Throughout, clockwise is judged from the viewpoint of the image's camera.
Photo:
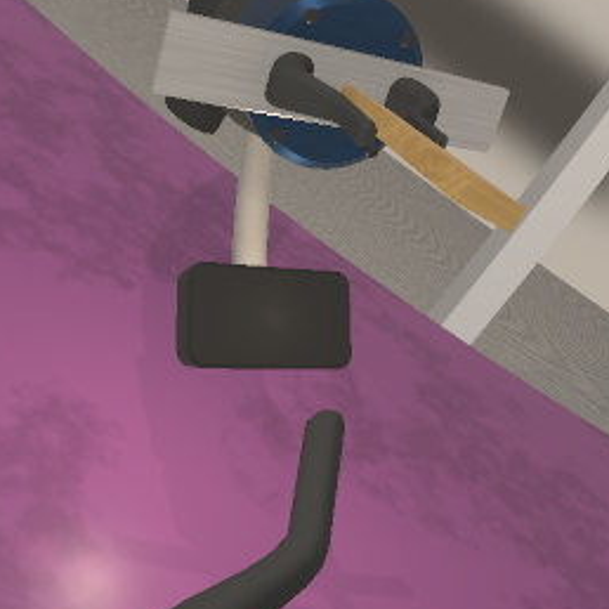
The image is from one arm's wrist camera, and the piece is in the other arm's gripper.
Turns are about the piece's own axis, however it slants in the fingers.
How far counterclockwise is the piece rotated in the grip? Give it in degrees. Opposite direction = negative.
-18
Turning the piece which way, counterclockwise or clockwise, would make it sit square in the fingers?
Counterclockwise
